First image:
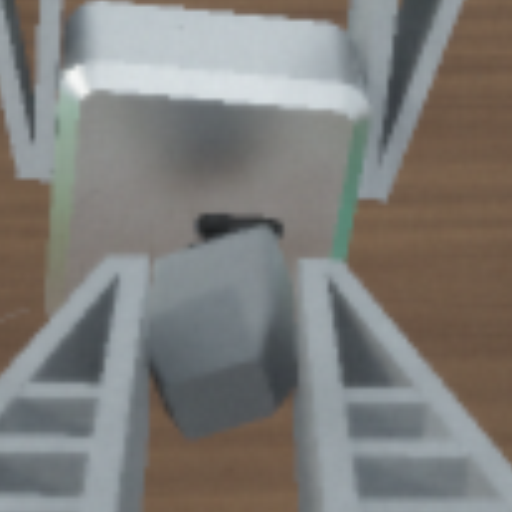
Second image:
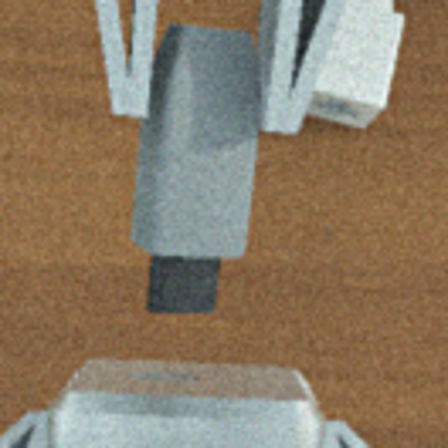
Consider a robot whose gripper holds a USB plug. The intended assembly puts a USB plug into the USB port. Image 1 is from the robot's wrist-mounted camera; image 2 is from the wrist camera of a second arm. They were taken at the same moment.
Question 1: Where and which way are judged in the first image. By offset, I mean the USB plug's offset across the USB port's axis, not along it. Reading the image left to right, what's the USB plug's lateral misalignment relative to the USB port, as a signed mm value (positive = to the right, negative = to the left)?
-1.6 mm
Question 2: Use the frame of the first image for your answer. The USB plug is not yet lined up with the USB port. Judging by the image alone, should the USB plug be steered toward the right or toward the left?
Toward the right
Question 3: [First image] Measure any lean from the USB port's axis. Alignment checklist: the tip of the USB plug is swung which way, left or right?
right
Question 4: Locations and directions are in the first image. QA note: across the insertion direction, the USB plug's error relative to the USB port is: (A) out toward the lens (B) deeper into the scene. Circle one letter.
A
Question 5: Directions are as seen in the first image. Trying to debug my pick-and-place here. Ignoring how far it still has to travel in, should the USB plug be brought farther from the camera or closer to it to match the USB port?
Farther
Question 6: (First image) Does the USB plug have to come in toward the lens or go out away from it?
out
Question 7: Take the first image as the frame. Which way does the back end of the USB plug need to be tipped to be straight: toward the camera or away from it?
The back end needs to be tipped away from the camera.
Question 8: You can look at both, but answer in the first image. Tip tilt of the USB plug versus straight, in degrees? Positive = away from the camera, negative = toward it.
+9°
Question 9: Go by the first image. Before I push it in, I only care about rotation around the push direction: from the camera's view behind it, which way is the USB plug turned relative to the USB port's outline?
Counterclockwise
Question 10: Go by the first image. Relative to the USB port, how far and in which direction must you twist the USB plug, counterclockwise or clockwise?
Twist it 26° clockwise.
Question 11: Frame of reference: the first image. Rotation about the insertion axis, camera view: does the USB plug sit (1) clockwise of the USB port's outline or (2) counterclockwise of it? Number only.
2
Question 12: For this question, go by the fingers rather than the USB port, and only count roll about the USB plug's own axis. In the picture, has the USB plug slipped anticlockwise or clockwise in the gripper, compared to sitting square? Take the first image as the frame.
anticlockwise
